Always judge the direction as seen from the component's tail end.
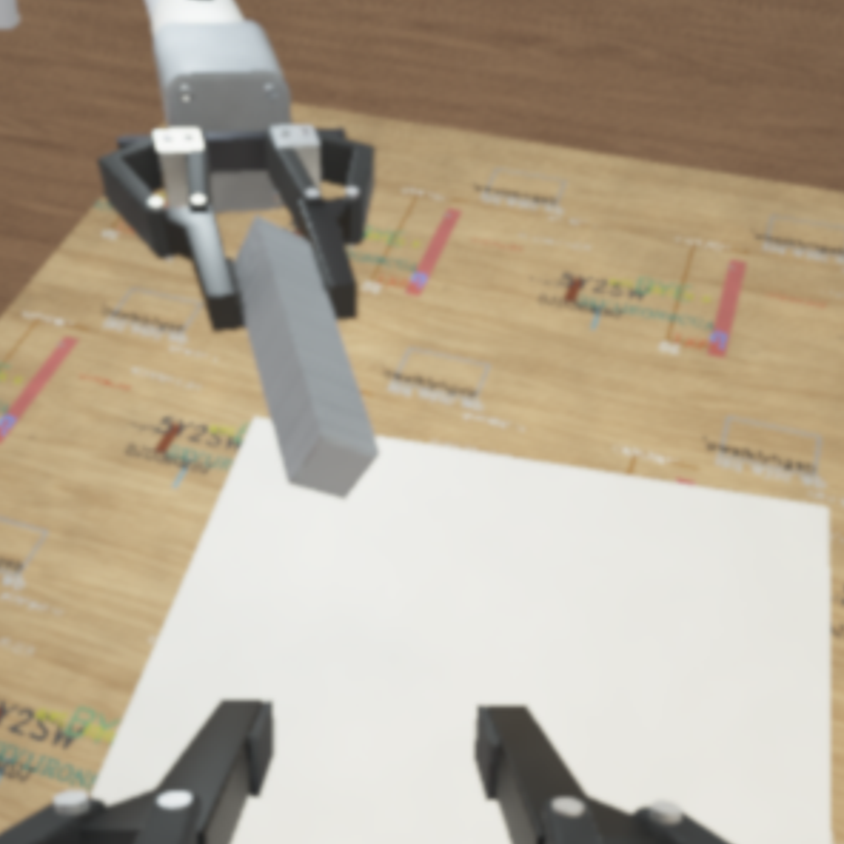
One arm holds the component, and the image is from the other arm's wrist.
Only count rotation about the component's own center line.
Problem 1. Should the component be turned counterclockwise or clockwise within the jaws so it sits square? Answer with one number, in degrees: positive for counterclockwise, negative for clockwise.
-30.6
